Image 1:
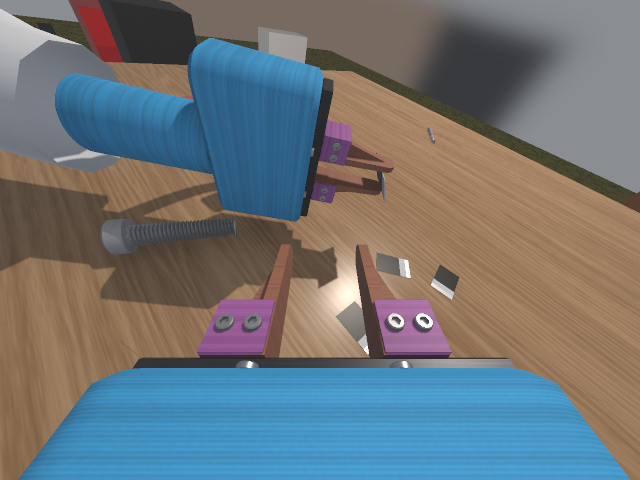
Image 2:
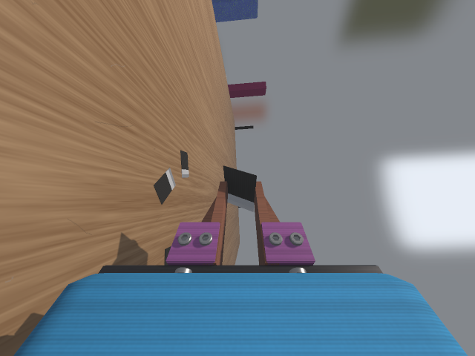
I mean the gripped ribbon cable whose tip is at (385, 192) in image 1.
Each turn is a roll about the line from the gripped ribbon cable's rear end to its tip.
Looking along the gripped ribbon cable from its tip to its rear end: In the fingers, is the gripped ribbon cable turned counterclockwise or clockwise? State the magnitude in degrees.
Counterclockwise, 25 degrees

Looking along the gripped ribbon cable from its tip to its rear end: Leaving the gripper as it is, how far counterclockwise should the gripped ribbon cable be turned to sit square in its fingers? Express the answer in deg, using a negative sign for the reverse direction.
-25
